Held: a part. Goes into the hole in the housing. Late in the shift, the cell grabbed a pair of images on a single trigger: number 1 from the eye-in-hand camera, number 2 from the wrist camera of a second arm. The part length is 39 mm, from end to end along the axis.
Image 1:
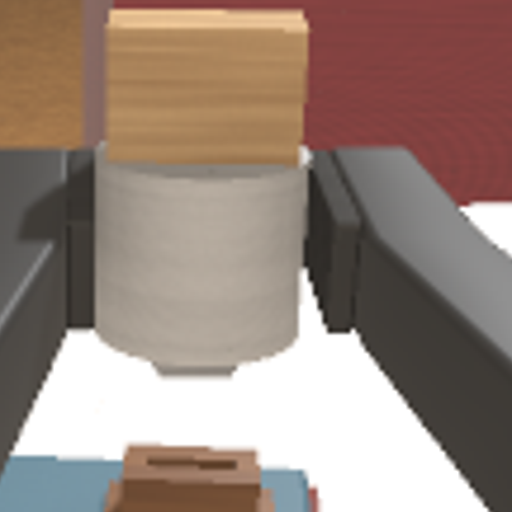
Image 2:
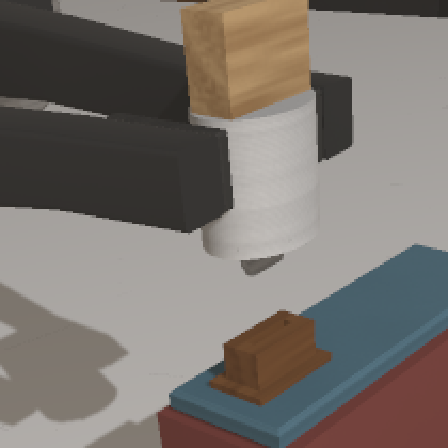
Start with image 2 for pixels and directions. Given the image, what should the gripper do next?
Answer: Turn the part 2° clockwise, as seen from its top. Then guide it straight in.
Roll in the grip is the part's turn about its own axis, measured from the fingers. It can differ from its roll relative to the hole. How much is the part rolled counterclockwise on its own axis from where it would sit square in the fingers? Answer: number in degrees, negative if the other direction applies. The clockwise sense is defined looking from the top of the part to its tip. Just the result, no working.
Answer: -2
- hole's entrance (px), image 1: (191, 463)
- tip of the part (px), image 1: (194, 375)
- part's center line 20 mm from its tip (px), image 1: (200, 203)
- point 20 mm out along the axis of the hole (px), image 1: (197, 303)
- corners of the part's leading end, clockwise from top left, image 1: (159, 371), (229, 373), (230, 378), (159, 377)
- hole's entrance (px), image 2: (269, 331)
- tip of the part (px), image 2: (264, 267)
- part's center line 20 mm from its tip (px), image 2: (255, 140)
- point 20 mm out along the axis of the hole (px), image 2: (261, 214)
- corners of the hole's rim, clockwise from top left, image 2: (245, 342), (283, 319), (292, 321), (254, 344)
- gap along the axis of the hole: 11 mm
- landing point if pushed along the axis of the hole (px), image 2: (269, 331)
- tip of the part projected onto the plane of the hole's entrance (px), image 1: (191, 463)
